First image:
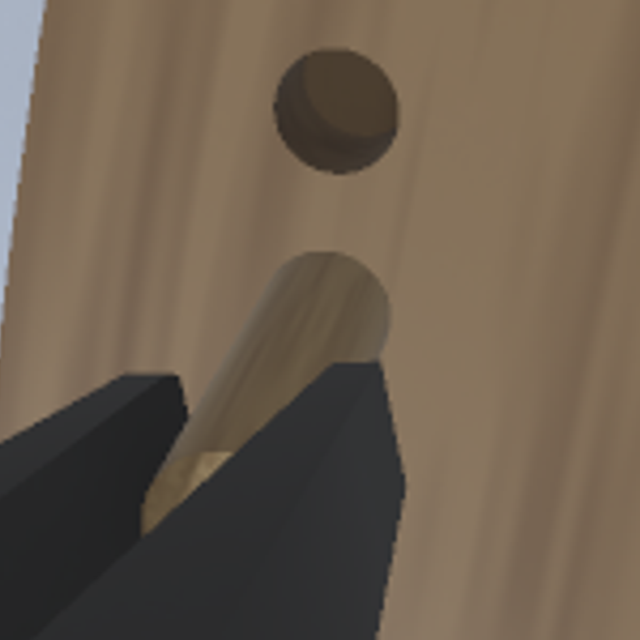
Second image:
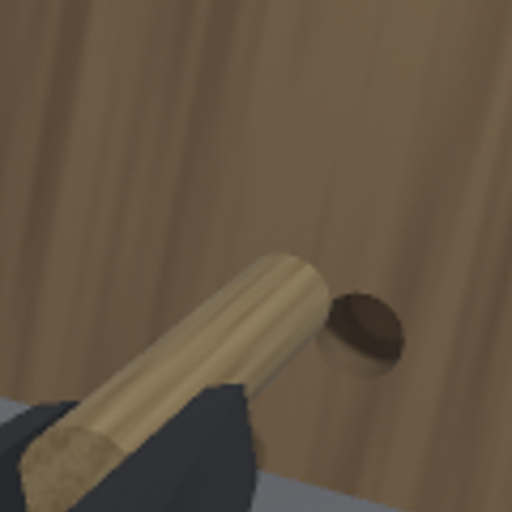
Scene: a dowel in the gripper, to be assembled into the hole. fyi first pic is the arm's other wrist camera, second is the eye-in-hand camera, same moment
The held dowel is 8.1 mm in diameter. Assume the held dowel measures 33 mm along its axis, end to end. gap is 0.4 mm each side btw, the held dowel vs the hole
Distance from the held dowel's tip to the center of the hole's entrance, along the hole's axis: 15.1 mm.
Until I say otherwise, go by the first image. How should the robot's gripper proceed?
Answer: Shift the dowel 0.0014 m left and 0.0092 m up in the image. Then push it straight in.
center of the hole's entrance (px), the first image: [336, 111]
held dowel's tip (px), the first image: [327, 313]
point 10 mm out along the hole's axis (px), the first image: [308, 149]
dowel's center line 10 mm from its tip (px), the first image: [300, 368]
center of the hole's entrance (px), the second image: [359, 336]
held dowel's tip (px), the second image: [283, 299]
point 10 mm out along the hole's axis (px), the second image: [325, 378]
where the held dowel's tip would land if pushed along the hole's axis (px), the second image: [341, 244]
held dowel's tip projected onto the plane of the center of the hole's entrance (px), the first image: [366, 241]
